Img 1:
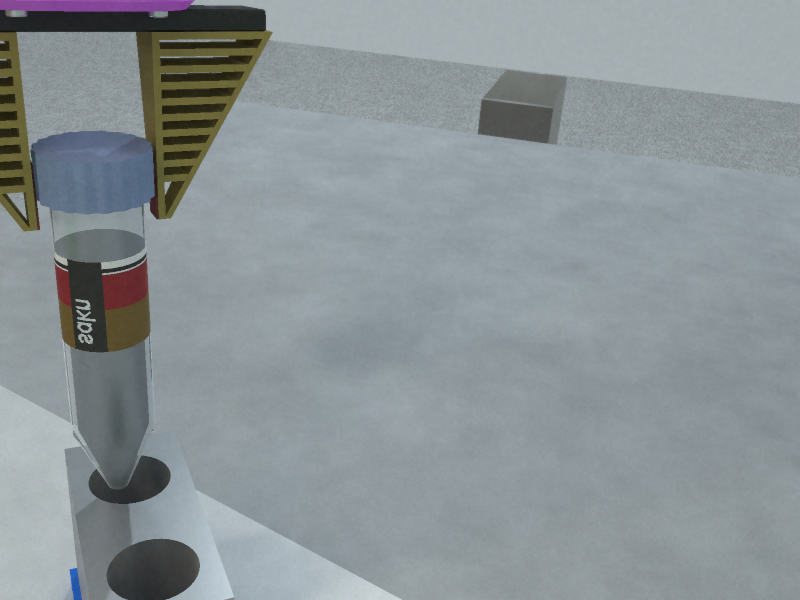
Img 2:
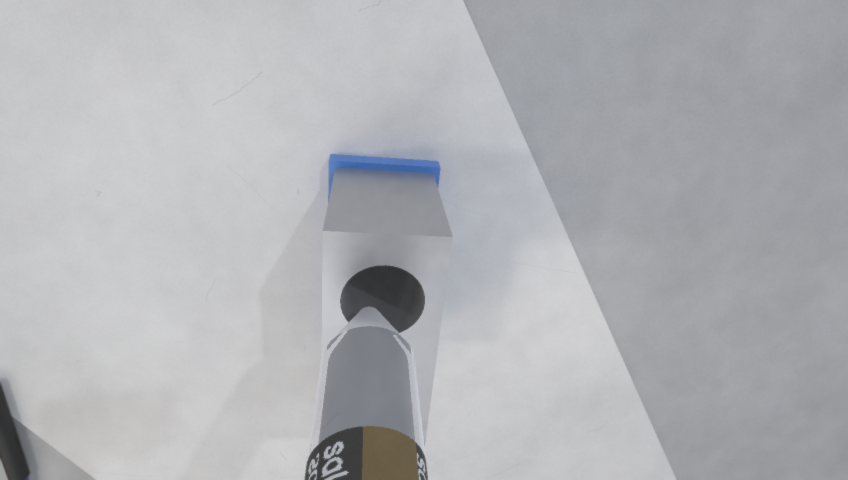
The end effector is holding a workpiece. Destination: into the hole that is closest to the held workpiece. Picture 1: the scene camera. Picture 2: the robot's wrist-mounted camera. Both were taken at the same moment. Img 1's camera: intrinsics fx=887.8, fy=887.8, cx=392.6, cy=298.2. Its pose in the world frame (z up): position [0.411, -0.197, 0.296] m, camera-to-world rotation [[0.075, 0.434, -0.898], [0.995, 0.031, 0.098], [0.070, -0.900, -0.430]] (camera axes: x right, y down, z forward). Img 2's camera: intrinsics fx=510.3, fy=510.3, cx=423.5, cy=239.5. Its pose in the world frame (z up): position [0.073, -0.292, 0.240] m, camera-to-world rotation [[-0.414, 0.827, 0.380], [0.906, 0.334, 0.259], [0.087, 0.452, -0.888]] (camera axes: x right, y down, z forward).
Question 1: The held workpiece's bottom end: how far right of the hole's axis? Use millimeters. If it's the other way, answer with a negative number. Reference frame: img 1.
-3.8
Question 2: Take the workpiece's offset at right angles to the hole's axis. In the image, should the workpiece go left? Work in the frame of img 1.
No
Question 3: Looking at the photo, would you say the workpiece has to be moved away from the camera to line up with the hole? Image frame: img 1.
Yes
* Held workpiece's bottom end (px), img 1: x=118, y=483
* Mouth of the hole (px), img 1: x=130, y=478
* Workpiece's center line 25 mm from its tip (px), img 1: x=113, y=421
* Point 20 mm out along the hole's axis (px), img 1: x=126, y=429
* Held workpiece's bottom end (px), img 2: x=369, y=315
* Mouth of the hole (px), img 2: x=382, y=302
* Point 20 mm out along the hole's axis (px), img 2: x=384, y=341
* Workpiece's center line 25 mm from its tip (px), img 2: x=368, y=368
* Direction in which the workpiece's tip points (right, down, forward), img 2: [-0.09, -0.45, 0.89]
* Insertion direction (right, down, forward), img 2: [-0.09, -0.45, 0.89]
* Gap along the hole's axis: 1.8 mm
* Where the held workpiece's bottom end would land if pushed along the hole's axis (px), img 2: x=369, y=311
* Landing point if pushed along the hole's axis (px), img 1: x=118, y=487
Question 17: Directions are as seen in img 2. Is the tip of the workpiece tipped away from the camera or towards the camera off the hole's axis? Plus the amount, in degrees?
0.0°
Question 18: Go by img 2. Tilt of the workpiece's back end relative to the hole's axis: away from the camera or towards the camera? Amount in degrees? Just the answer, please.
0.0°
